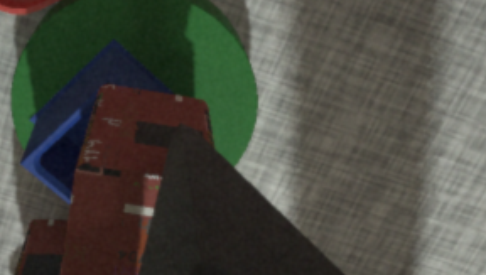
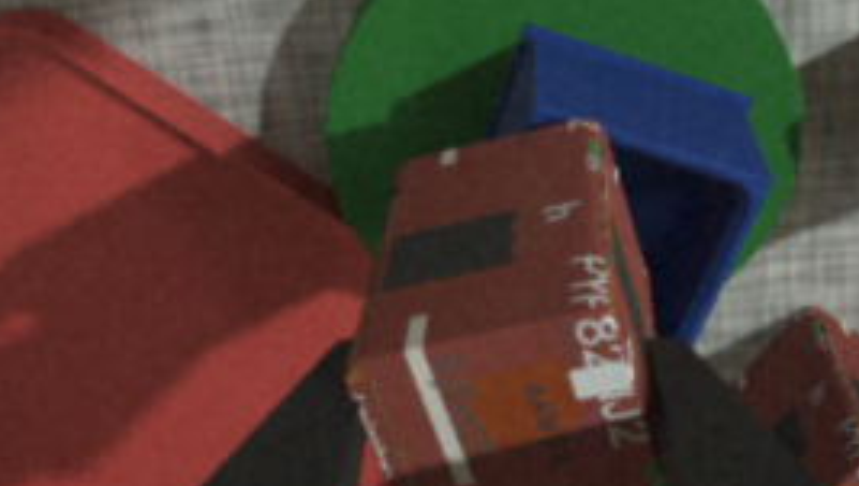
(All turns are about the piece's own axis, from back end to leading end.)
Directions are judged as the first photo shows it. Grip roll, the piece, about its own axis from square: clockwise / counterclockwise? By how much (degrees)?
16° counterclockwise
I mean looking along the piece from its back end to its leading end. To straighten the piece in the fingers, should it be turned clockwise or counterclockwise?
clockwise
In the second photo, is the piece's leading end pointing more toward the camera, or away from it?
away
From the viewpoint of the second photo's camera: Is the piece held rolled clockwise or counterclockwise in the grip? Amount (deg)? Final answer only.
16° counterclockwise
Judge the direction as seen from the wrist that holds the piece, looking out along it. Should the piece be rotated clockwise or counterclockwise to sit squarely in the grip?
clockwise
